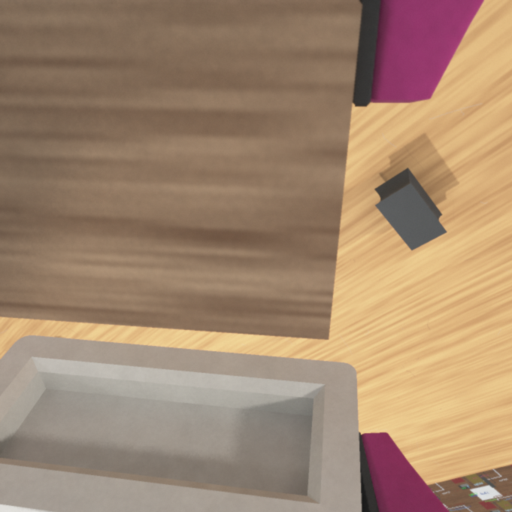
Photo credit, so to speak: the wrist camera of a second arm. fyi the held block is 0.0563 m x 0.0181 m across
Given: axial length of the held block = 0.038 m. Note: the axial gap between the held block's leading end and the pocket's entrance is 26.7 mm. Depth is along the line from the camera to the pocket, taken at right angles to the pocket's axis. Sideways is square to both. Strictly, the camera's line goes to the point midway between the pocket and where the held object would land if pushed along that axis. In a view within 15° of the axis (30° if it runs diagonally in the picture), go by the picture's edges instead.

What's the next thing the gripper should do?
Shift the held block 3 mm to the left and 2 mm nearer to the camera. Then guide it straight in.
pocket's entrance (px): [152, 418]
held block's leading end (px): [139, 288]
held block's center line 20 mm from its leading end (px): [110, 160]
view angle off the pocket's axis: 39°
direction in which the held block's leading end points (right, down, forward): [0.00, 0.82, 0.58]
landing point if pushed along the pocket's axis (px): [166, 402]
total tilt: 1°
